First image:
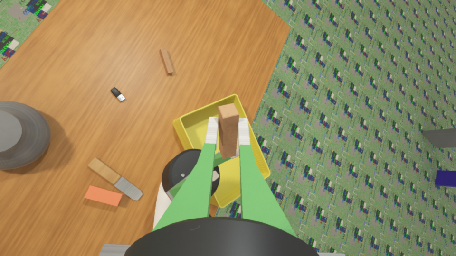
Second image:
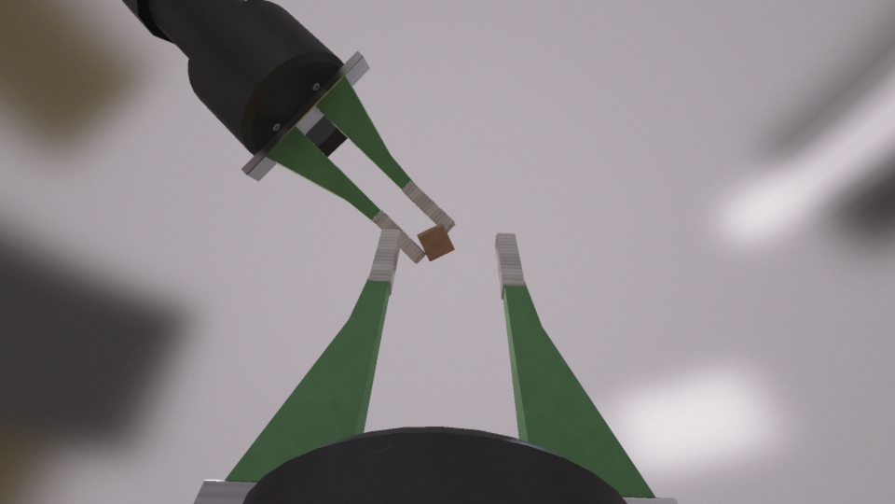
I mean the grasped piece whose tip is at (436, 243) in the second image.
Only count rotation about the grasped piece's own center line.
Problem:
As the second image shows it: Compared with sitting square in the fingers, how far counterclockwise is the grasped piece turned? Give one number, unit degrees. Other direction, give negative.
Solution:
-19.8
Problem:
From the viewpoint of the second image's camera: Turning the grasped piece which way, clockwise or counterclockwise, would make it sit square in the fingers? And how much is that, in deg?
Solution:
Counterclockwise, 19.8°
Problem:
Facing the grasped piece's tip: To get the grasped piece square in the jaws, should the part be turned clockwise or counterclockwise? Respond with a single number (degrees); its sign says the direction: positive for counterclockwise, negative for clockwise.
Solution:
19.8
